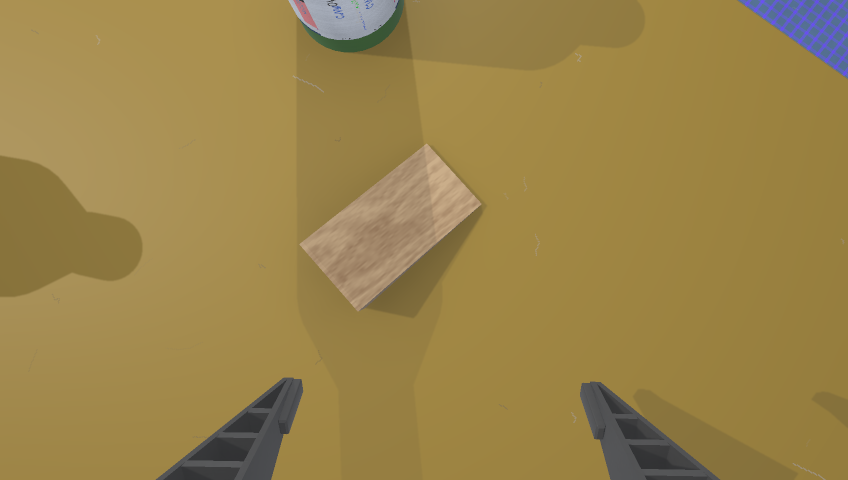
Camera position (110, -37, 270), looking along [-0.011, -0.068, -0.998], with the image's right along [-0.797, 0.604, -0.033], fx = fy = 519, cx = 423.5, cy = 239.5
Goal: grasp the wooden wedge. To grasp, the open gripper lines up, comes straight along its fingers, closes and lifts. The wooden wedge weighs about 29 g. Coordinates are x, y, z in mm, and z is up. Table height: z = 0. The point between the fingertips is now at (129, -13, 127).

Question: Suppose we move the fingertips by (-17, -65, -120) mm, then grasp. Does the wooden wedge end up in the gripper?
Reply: No.

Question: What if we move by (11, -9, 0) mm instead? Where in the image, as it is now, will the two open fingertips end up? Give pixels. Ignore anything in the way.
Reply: (252, 383) and (527, 387)

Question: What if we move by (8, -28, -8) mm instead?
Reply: (230, 316) and (488, 318)
